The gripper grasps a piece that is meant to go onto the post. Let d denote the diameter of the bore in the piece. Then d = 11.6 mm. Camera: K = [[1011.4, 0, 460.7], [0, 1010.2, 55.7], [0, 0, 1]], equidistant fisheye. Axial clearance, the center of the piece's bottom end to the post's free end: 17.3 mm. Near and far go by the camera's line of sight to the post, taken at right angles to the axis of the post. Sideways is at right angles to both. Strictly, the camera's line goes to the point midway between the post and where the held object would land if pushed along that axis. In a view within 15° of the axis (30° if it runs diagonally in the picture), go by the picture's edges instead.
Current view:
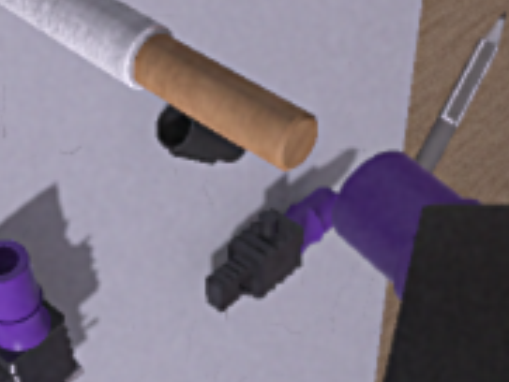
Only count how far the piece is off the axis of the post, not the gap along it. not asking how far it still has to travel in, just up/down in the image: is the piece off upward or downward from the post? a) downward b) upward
a

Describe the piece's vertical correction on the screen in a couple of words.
Move it up

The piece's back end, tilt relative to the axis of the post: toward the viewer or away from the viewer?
Toward

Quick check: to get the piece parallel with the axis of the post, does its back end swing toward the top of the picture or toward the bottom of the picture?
Up

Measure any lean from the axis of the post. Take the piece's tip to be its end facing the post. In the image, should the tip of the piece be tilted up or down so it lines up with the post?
down
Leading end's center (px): (373, 195)
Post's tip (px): (300, 144)
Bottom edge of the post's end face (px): (287, 168)
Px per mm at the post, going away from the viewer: 2.8
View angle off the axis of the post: 61°
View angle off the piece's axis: 54°
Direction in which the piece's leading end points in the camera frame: [-0.67, -0.44, 0.59]
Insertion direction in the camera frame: [-0.83, -0.39, 0.39]
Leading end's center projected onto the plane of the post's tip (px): (293, 150)
